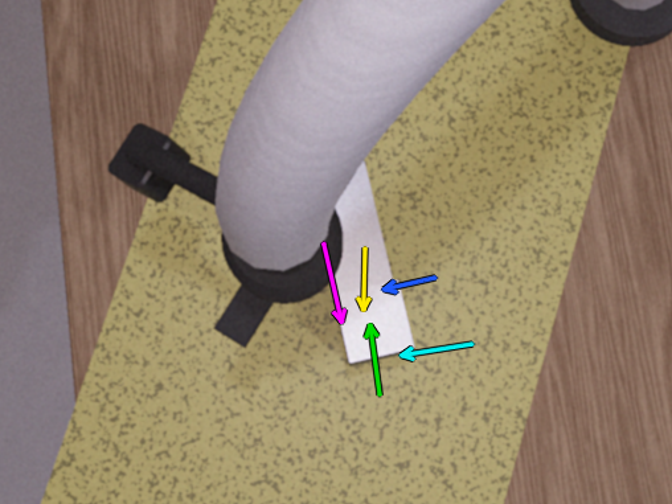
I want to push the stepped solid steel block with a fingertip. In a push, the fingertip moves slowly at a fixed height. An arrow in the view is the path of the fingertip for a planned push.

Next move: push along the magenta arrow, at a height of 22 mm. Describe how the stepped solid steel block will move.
It slides, and turns counterclockwise by about 15° (seen from above).
